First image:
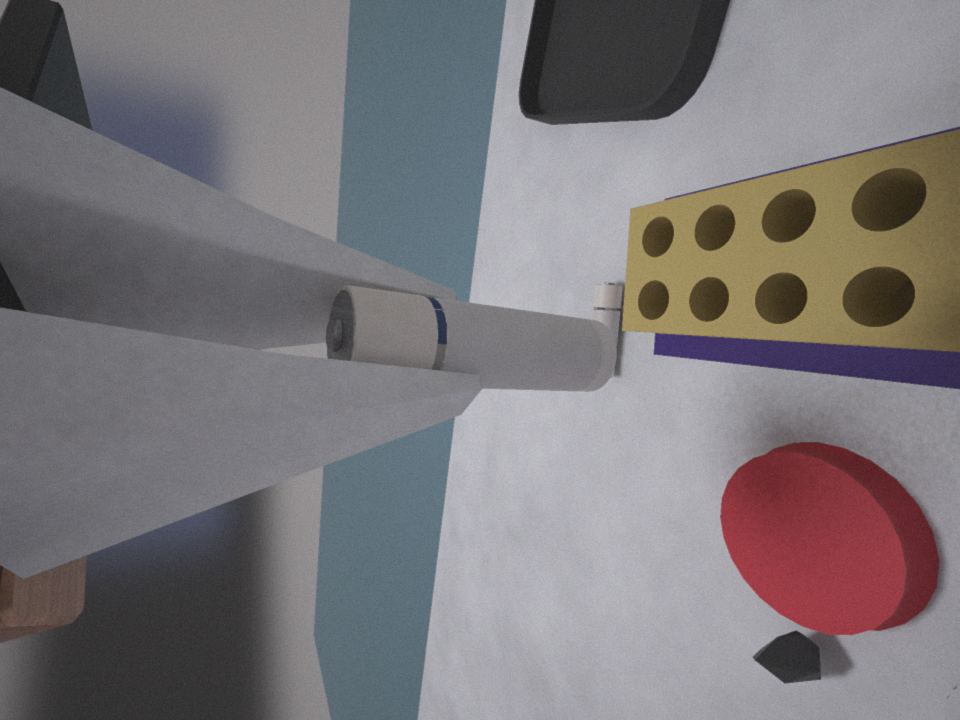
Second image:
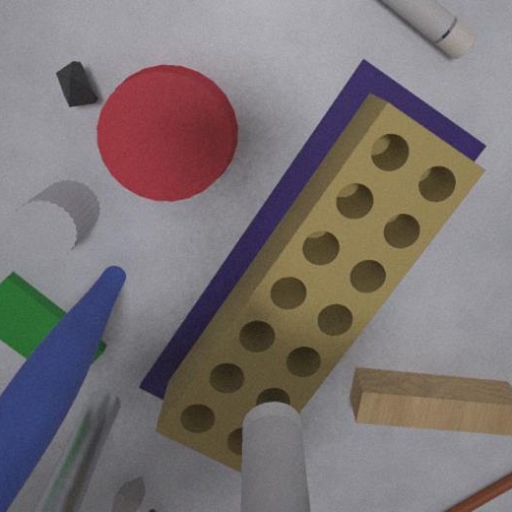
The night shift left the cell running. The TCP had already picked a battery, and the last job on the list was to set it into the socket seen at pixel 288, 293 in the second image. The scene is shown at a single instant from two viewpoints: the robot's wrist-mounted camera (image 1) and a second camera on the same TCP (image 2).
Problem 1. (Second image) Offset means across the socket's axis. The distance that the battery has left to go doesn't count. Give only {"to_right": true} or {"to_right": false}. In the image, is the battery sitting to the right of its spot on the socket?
{"to_right": false}
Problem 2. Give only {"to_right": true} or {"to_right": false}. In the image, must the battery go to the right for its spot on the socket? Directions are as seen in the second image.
{"to_right": true}
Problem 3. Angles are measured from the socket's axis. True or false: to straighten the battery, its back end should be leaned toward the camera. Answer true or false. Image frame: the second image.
true
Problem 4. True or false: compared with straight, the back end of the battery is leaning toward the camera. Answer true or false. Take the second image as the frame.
false
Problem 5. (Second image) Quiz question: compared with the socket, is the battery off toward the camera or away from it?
Toward it
